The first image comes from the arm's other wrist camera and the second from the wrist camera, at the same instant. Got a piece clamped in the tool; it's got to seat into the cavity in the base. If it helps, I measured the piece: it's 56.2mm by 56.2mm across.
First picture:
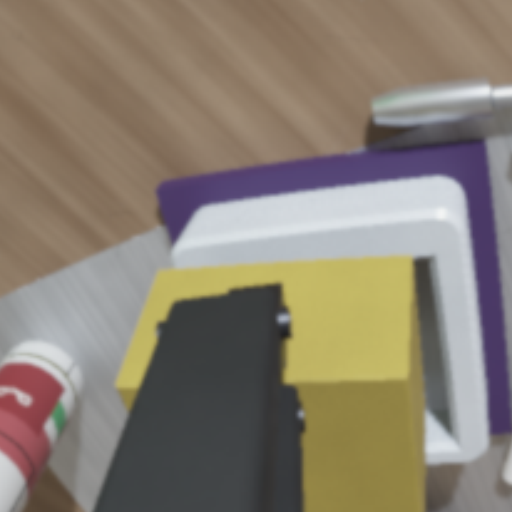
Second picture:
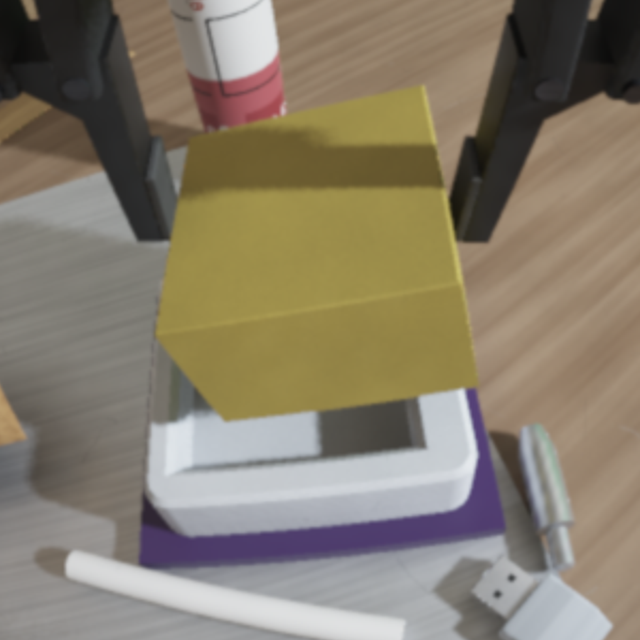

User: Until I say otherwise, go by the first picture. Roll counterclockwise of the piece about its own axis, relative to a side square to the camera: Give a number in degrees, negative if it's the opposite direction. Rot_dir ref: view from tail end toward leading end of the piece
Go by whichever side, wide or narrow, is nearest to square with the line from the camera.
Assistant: 16

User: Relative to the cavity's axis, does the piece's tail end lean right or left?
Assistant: right

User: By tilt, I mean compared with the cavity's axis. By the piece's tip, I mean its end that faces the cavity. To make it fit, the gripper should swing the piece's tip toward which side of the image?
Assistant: Right

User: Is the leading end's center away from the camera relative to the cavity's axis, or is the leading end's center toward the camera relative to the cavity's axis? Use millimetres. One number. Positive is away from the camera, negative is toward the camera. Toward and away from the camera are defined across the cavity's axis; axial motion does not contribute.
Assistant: -13

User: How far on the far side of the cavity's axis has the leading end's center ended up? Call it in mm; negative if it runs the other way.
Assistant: -13

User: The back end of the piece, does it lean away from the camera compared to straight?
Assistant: Yes

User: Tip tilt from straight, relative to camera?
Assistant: 9° toward the camera.

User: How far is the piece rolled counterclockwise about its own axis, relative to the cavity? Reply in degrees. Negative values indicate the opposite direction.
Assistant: -4
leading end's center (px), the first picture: (302,353)
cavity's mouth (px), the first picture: (334,369)
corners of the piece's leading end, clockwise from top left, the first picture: (158,268), (412,253), (426,429), (216,432)
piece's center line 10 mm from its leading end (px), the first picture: (297,384)
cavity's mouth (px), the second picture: (288,356)
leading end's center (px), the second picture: (344,302)
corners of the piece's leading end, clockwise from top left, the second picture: (240,236), (447,196), (479,387), (225,423)
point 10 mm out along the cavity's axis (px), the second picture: (282,333)
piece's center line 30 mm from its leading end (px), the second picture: (310,218)
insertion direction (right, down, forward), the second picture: [0.12, 0.68, 0.72]
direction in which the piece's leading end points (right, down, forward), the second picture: [0.28, 0.65, 0.71]
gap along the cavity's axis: 15 mm
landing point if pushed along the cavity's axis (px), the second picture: (349,339)
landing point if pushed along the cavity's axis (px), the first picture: (311,319)
